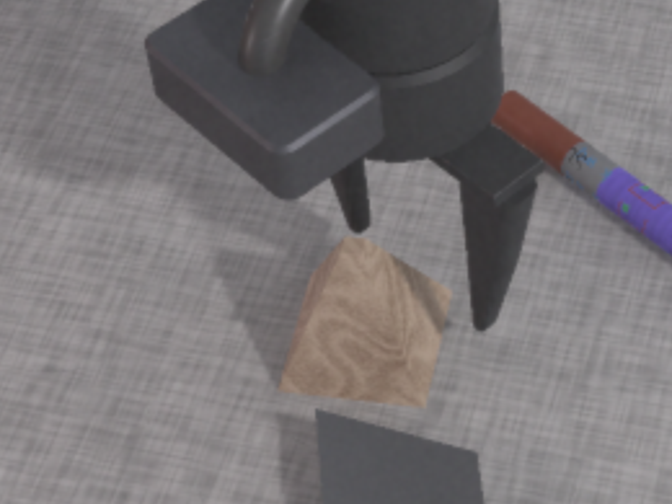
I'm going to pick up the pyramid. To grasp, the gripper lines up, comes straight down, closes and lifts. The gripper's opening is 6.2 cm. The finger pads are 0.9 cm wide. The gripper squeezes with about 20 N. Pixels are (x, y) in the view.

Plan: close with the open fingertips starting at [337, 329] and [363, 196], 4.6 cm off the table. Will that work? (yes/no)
yes
